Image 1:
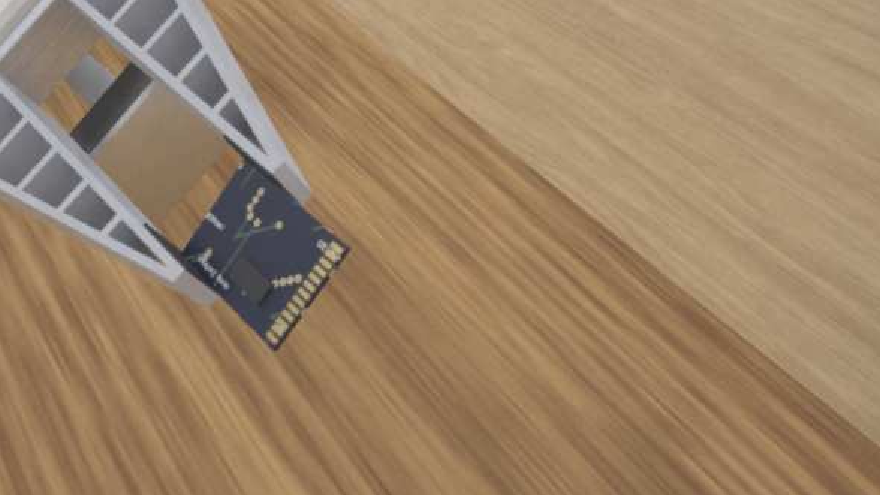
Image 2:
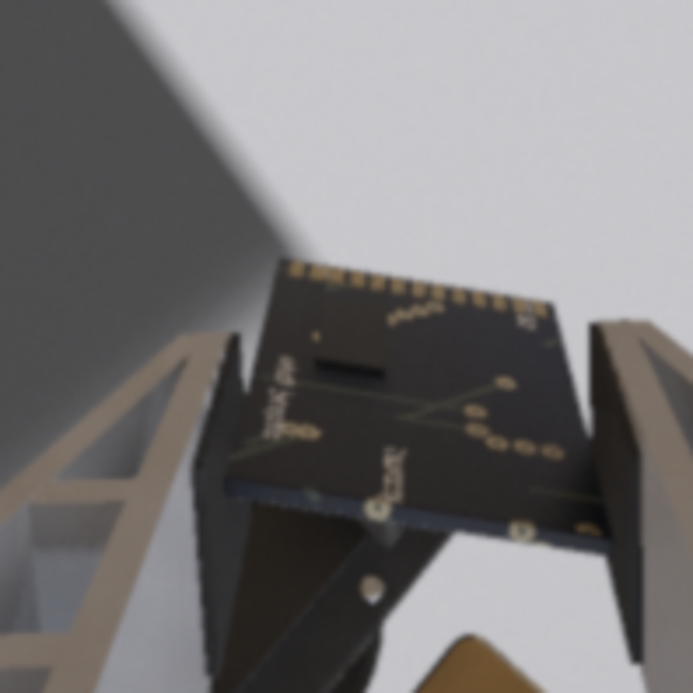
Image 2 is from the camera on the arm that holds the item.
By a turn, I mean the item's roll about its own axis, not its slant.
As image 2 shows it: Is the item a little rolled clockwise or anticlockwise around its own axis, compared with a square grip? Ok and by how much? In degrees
11.9 degrees clockwise
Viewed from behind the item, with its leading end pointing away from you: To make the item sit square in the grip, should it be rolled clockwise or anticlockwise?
anticlockwise
